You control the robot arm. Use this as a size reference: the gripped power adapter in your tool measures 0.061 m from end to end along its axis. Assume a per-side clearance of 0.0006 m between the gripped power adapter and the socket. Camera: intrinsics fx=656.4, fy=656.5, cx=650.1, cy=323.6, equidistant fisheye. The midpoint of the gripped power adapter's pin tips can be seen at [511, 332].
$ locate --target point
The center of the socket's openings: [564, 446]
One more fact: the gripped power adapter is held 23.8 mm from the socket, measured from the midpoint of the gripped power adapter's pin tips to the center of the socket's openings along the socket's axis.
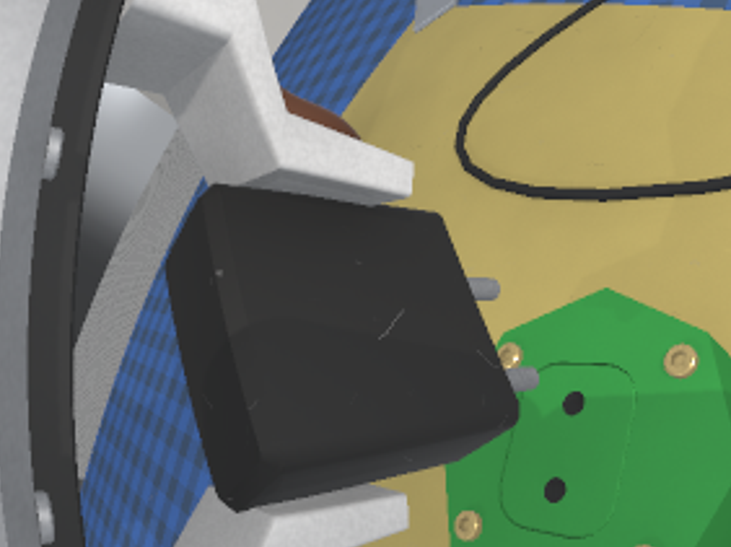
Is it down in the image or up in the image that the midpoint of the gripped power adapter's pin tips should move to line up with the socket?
Down

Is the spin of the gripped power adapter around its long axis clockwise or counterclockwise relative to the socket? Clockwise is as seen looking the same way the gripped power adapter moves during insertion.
Counterclockwise

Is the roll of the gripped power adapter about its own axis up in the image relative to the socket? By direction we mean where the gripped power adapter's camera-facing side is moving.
Yes

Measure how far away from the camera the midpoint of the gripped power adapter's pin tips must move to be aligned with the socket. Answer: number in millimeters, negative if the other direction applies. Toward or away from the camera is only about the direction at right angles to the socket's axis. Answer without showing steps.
-6

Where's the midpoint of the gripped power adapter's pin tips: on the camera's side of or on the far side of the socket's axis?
Far side

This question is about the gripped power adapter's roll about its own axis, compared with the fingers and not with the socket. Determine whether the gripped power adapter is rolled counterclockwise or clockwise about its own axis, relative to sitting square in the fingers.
Counterclockwise

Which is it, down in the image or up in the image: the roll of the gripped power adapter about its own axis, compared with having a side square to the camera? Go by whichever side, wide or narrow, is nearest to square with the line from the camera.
Up
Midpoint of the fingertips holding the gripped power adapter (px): [359, 344]
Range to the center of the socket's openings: 13.9 cm
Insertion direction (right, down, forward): [0.43, 0.40, 0.81]
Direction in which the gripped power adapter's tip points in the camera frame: [0.48, -0.02, 0.88]
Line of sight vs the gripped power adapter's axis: 40.9°
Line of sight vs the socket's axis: 36.4°
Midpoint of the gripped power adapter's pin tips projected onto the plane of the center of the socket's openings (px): [577, 375]
